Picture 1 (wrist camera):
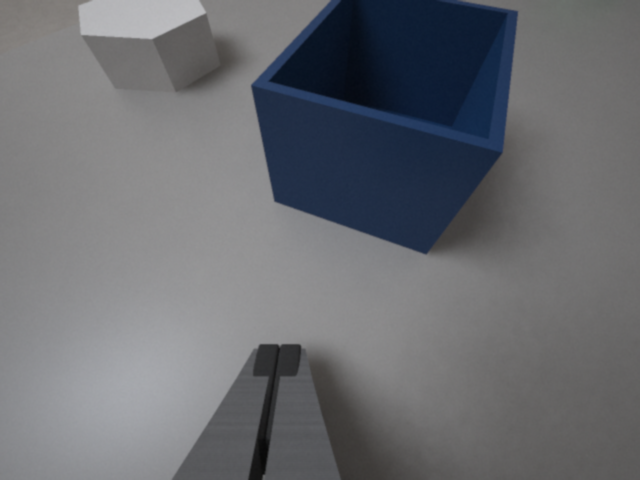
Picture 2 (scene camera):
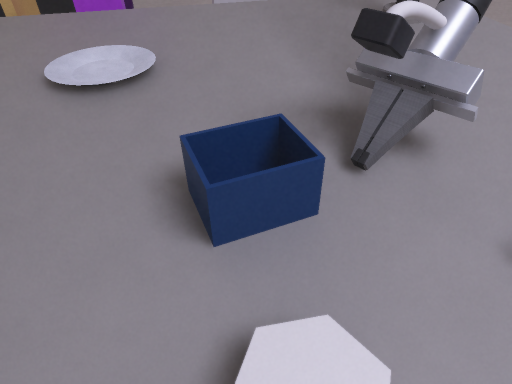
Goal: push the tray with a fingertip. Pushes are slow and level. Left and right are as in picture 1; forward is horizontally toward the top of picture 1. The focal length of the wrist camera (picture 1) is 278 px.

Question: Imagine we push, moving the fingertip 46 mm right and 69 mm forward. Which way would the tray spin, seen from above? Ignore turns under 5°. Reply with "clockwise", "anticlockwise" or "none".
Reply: anticlockwise
